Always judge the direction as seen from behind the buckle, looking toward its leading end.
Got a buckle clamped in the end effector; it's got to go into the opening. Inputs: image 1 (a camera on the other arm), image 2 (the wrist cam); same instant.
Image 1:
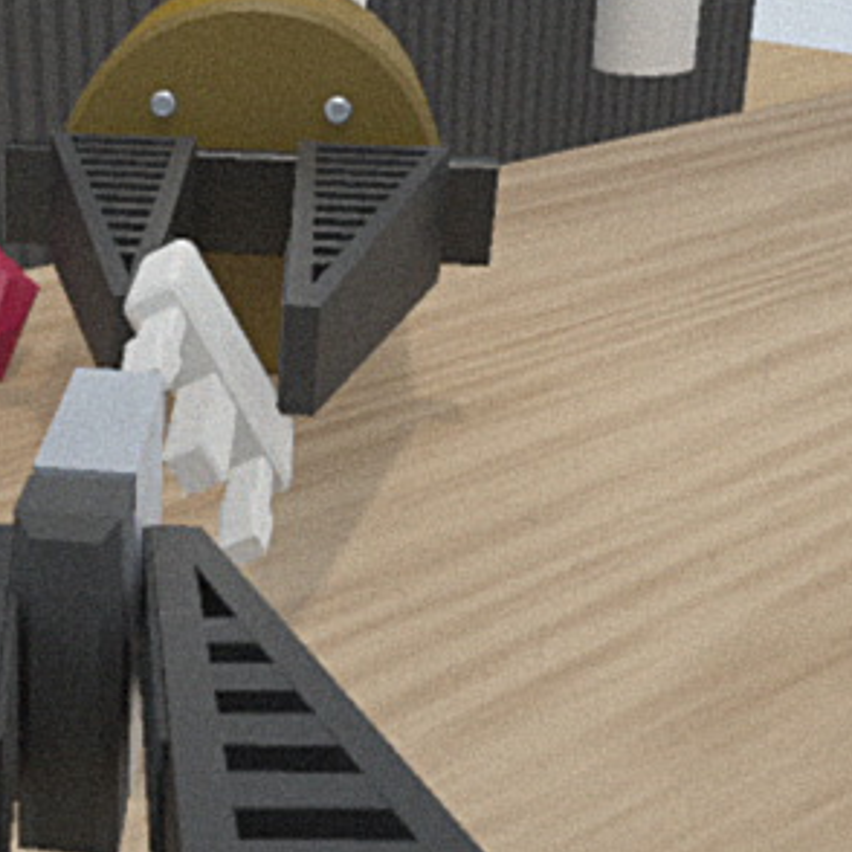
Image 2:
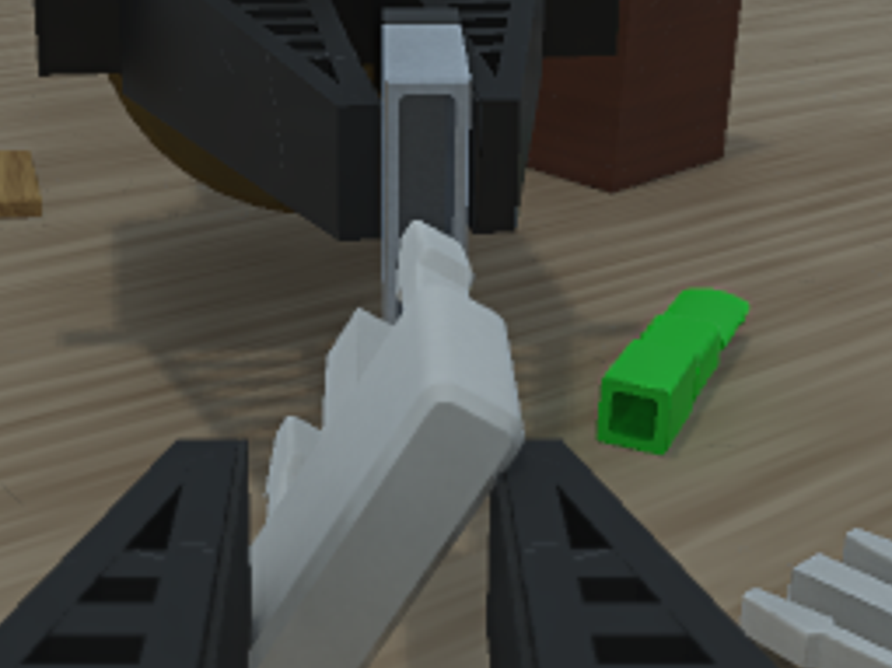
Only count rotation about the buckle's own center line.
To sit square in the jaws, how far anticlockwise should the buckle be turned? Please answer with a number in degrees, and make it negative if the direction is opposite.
30
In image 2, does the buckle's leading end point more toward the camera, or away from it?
away
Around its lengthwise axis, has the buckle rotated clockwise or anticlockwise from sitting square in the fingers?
clockwise
